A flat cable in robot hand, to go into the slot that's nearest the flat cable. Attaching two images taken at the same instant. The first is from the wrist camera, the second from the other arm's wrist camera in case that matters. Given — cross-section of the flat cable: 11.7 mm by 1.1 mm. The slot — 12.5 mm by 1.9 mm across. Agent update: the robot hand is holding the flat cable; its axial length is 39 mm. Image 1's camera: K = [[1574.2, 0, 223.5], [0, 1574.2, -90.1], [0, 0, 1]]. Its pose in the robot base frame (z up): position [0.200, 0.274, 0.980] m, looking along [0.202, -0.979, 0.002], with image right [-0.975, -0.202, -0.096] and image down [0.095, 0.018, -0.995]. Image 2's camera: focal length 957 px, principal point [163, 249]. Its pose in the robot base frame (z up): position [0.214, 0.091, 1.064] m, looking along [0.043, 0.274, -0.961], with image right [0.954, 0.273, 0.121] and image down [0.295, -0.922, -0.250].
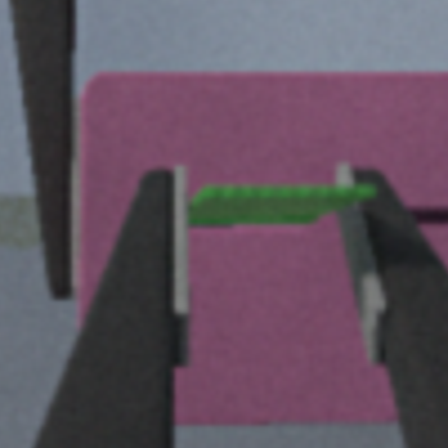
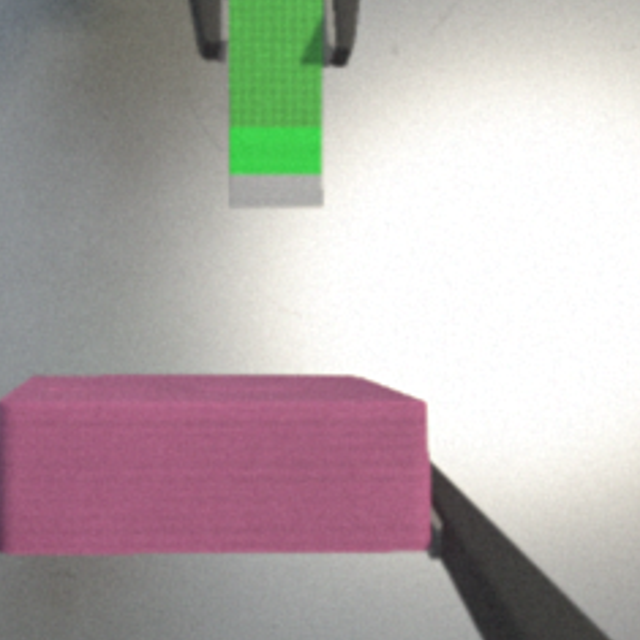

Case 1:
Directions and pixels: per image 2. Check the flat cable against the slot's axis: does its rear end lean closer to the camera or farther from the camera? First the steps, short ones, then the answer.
If it were straight, the flat cable would be seen about 95° from end-on
It's seen about 94° from end-on
Its rear end leans 95 - 94 = 1° closer to the camera, so its tip points farther from the camera
Answer: closer
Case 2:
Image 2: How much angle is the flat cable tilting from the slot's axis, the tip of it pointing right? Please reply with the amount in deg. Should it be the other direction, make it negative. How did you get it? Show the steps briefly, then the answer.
Tip at [276, 206]
20 mm back along its center line: [275, 48]
If it were straight, that would be at [275, 50]
The difference has a component of 0.3 px right
At about 7.98 px/mm, that's 0.3 / 7.98 = 0.0 mm
Its rear end leans asin(0.0 / 20) = 0° that way
Answer: 0
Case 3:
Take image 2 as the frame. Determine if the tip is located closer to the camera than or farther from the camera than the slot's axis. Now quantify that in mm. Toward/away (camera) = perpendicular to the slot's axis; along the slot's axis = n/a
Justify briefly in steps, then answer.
Tip at [276, 206], slot at [256, 388]
Gap along the axis ≈ 22.7 mm
Pushed straight in, it lands at [277, 387]
Its miss has a component of 0.8 px farther from the camera
Scale that way ≈ 0.77 px/mm
Offset = 0.8 / 0.77 = 1.0 mm
Answer: farther, 1.0 mm
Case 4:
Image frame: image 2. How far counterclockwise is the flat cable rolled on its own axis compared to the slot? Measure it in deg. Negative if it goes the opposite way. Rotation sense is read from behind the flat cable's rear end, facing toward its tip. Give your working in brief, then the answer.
Across its tip, its midline runs from [229, 206] to [322, 206]
Matched to the slot, that would run from [229, 206] to [322, 206]
So it's rolled about 0°
Answer: 0
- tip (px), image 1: [239, 220]
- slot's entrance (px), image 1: [245, 218]
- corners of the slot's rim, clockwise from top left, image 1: [186, 209], [303, 208], [304, 226], [186, 227]
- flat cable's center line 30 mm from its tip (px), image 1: [275, 199]
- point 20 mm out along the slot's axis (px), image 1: [264, 213]
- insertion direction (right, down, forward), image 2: [0.00, 1.00, -0.05]
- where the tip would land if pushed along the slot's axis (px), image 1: [220, 225]
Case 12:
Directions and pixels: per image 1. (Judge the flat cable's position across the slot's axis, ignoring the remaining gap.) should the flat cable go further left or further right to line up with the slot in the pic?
further right
